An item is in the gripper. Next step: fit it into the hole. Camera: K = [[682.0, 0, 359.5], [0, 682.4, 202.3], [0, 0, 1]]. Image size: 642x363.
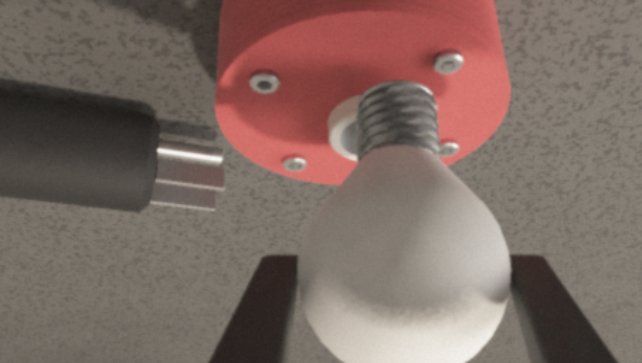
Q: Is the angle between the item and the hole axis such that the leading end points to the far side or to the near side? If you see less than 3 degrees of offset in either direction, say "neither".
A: Far side

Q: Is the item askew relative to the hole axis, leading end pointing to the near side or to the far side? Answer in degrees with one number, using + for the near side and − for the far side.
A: -5

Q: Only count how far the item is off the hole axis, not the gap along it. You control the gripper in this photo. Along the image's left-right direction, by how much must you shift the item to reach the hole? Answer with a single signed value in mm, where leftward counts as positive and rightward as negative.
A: +4.6 mm

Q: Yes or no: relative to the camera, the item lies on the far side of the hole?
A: No

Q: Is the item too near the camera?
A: Yes

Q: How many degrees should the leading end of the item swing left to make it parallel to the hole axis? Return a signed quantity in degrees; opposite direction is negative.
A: 3

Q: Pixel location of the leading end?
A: (396, 104)

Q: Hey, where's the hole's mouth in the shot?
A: (378, 138)

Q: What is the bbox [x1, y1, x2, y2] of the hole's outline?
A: [339, 115, 416, 158]

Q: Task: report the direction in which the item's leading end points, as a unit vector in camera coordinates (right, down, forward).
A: [0.00, -0.84, 0.54]

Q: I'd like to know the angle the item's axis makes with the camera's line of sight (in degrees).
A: 50 degrees

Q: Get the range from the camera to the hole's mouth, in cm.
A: 15.5 cm

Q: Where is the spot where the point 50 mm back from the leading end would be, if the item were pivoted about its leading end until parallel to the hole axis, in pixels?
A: (418, 339)

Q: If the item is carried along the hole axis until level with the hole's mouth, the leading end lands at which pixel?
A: (396, 101)
